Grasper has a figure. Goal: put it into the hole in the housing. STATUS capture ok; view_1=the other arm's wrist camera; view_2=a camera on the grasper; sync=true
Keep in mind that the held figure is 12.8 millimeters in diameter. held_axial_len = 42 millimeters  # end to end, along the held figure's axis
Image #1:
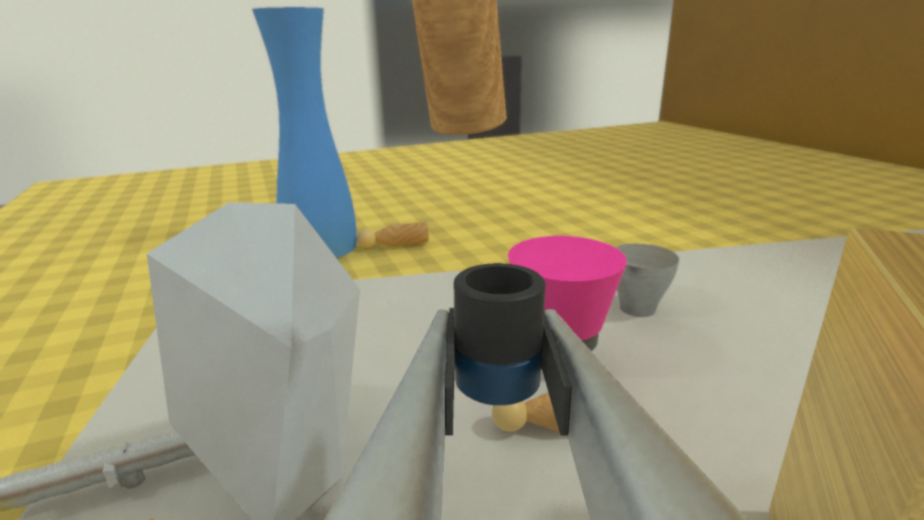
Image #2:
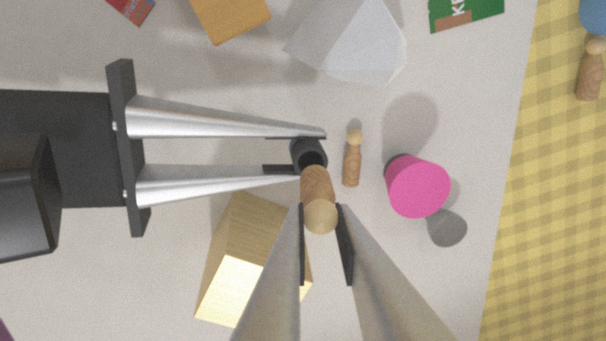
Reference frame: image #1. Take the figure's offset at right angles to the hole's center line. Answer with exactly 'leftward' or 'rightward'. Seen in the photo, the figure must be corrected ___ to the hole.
rightward

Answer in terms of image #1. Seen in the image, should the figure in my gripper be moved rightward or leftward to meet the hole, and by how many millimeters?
Rightward, 5.7 mm

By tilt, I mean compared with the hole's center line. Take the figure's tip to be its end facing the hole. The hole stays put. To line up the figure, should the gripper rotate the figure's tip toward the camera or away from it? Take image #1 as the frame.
Rotate the tip 8° toward the camera.

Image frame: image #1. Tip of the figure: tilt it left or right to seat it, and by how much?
Left by 6°

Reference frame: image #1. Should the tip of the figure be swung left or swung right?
It should be swung left.

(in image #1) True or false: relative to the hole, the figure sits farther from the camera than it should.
False

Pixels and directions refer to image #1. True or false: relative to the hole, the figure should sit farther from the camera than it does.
True

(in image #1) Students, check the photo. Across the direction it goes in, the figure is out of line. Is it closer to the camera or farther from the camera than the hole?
Closer
